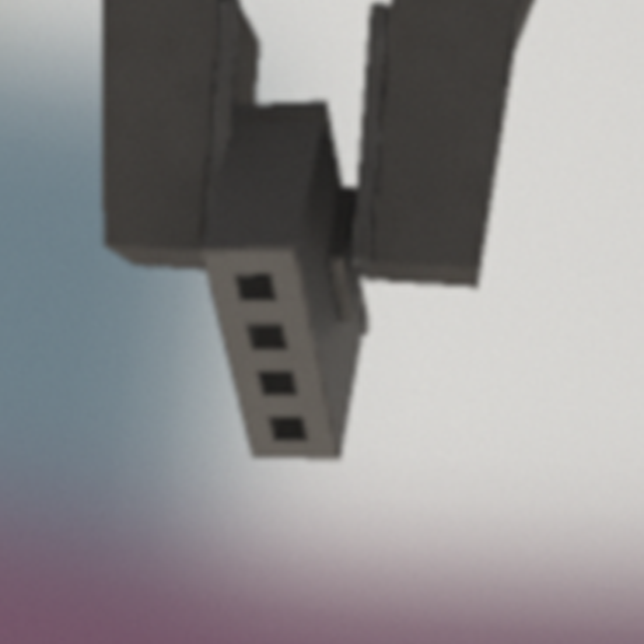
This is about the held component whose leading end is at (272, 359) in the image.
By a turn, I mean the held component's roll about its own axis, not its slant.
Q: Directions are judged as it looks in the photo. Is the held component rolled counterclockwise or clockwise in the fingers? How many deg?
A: Counterclockwise, 8 degrees
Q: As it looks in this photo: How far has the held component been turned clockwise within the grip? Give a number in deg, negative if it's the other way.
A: -8
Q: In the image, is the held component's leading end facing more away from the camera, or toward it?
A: Toward
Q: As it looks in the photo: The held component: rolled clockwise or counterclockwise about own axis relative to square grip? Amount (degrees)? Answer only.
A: Counterclockwise, 8 degrees
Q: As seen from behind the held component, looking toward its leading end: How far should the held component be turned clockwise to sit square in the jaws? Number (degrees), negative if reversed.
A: -8
